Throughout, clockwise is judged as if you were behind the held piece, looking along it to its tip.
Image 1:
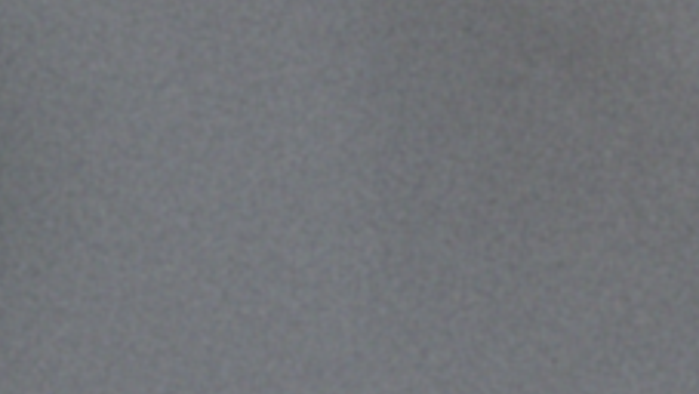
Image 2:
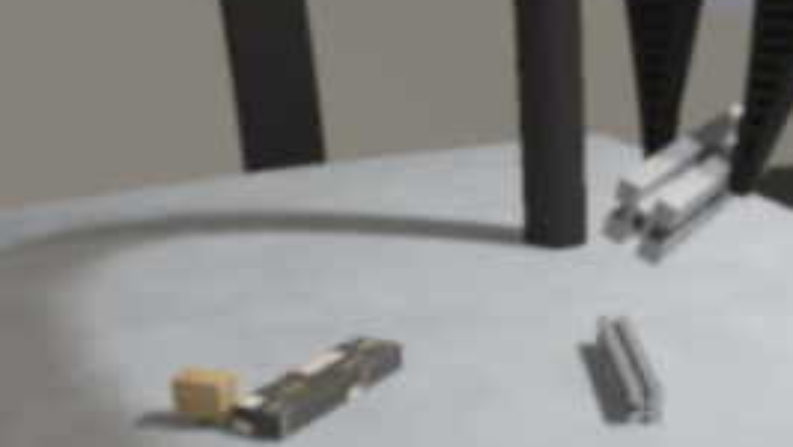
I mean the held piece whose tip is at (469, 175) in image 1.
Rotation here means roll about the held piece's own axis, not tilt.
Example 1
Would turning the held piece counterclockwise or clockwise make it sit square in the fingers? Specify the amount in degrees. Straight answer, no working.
23° clockwise

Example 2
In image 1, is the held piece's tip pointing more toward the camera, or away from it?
Away

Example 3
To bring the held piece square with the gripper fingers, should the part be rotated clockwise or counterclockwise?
Clockwise

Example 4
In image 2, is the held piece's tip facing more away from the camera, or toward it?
Toward
